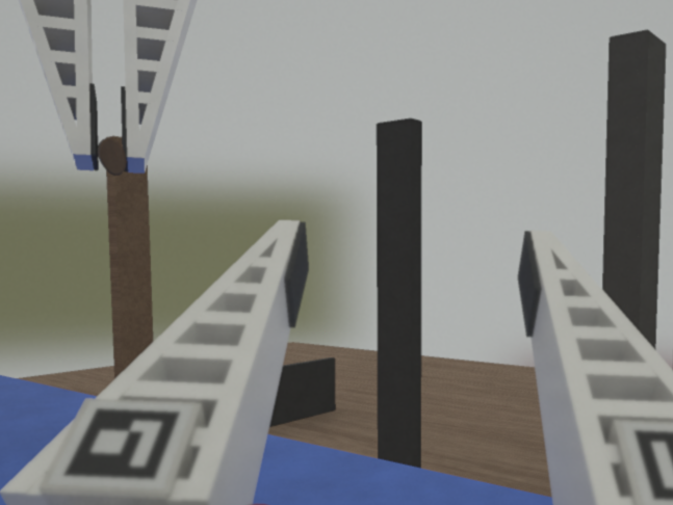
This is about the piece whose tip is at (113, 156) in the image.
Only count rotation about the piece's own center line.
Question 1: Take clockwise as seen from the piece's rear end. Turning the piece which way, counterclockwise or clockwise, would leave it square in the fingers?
Counterclockwise

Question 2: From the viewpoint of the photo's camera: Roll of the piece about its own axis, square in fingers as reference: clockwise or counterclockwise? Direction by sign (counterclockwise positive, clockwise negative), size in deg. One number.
11

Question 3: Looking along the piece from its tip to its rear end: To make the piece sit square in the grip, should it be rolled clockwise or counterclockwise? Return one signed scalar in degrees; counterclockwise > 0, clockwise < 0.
-11

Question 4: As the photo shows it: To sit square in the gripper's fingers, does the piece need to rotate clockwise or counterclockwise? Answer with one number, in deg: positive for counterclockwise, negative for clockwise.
-11
